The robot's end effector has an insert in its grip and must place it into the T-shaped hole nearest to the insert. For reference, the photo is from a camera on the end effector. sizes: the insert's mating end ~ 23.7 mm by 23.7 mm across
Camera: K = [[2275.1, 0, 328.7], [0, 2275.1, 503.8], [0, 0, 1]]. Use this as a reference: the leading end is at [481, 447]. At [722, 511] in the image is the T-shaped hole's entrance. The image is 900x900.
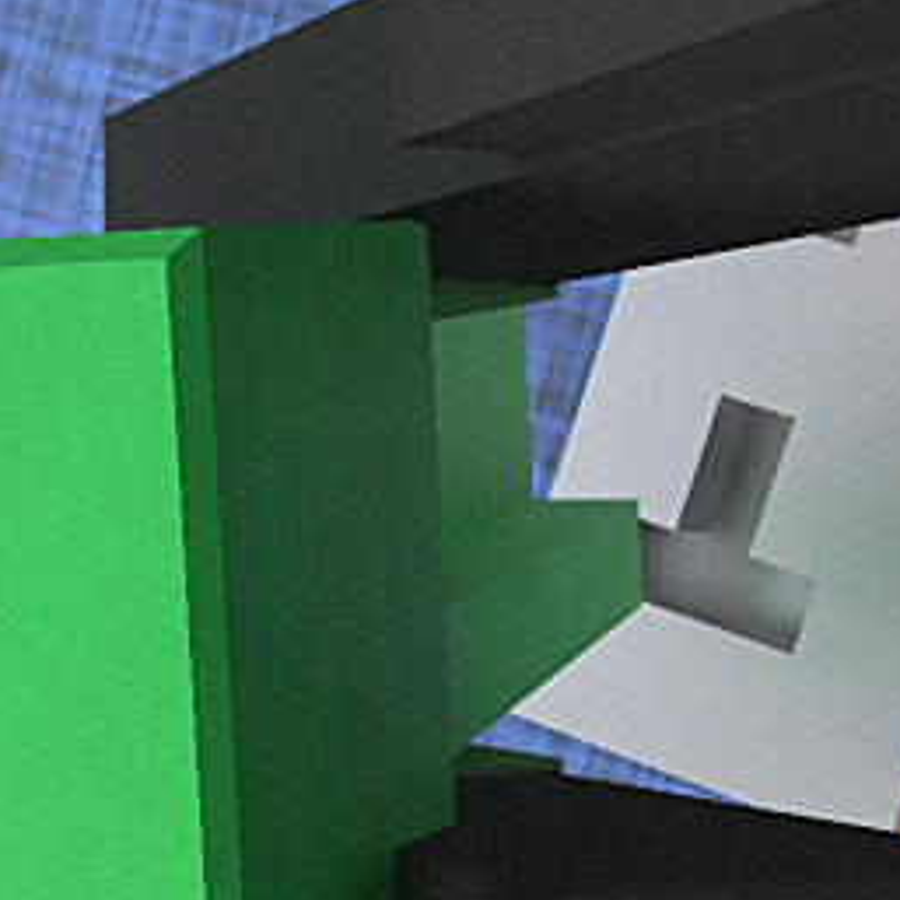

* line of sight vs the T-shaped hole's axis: 11°
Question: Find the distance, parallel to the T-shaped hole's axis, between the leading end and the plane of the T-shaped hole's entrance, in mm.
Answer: Unclear when looking along the axis: roughly 79 to 105 mm. A side view would help.
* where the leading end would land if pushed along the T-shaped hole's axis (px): [706, 488]
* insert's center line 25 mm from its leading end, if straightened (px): [368, 427]
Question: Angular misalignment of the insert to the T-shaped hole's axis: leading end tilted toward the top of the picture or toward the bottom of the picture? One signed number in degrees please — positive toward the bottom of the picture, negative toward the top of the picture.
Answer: -9
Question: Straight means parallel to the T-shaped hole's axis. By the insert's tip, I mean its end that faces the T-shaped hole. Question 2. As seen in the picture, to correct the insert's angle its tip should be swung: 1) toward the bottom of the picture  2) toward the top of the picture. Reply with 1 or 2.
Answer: 1
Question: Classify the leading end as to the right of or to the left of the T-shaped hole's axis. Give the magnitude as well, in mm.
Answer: left, 1.7 mm
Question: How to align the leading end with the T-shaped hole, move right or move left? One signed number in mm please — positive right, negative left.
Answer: 1.7
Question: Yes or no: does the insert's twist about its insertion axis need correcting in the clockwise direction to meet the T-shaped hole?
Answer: Yes
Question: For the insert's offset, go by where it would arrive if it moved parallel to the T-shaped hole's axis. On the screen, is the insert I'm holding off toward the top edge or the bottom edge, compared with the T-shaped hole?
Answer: top
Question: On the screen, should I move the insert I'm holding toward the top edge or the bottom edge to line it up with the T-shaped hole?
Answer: bottom
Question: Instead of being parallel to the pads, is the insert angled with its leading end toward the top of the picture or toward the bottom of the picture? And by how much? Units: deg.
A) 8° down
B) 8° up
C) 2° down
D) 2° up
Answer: B
